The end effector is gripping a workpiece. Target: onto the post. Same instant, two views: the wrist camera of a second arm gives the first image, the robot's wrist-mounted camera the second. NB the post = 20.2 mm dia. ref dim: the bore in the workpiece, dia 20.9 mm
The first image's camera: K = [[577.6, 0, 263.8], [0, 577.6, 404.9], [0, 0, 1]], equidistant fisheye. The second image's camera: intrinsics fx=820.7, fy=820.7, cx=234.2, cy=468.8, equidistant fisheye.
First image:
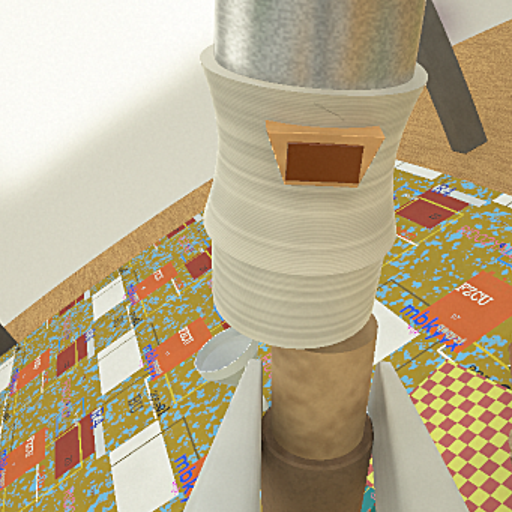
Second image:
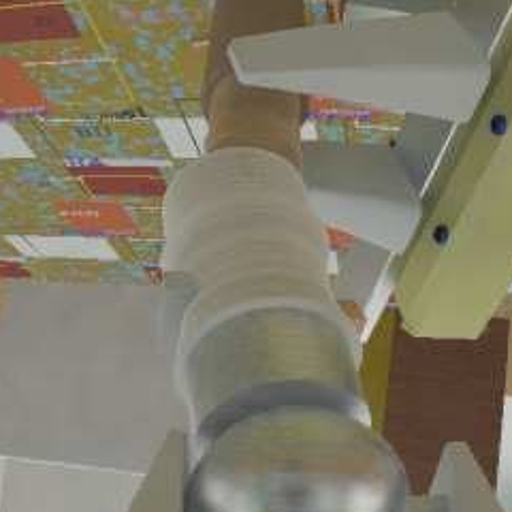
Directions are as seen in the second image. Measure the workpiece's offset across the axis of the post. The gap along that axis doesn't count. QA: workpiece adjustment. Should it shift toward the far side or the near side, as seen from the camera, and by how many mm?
Near side, 5.4 mm

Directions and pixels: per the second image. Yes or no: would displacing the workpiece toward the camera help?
Yes

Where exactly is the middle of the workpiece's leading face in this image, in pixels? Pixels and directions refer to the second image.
(235, 206)

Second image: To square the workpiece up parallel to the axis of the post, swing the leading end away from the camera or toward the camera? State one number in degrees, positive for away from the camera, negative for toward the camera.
-1

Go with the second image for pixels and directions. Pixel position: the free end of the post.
(252, 172)

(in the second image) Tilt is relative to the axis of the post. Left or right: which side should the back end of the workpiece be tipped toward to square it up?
Left

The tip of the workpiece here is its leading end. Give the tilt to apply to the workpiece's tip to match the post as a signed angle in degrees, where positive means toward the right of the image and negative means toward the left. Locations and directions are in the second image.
+9°

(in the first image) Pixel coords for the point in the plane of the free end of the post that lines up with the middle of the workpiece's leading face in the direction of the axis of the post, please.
(292, 315)

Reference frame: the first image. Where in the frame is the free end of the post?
(324, 321)

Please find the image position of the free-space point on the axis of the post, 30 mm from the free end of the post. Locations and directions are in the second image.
(248, 270)

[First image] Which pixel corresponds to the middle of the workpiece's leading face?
(293, 293)

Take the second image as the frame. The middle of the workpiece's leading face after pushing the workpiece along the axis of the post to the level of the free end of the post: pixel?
(236, 191)

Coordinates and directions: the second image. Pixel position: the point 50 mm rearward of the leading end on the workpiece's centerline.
(273, 391)

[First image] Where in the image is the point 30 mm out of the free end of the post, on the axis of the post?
(332, 168)

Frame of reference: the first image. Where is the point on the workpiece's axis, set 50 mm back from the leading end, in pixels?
(317, 22)

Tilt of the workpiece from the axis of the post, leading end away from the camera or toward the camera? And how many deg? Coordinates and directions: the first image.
Away, 9°

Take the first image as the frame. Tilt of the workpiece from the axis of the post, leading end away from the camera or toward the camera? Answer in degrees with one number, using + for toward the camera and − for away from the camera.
-9
